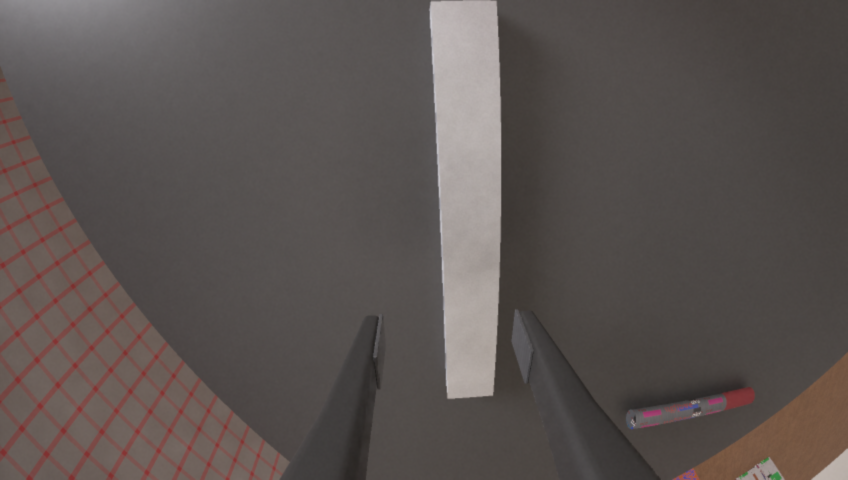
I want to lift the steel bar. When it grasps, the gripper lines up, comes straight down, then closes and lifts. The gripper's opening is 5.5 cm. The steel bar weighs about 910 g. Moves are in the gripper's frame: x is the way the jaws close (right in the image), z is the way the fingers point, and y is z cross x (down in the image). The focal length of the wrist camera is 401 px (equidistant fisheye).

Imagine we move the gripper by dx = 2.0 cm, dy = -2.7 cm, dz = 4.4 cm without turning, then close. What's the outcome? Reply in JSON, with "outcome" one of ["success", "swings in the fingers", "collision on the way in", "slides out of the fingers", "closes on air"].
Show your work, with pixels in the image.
Open fingertips: (427, 230) and (536, 228)
Their height above the table: 1.1 cm
Way in: clear.
The fingers overlap it by 0.9 cm from their tips.
Width at the pads: 2.7 cm
Once gripped, the pads press on it head-on.
Weight: about 910 g
Center of mass: (469, 227), 0.1 cm horizontally from the middle of where it's gripped
The pads can hold that.
Answer: {"outcome": "success"}
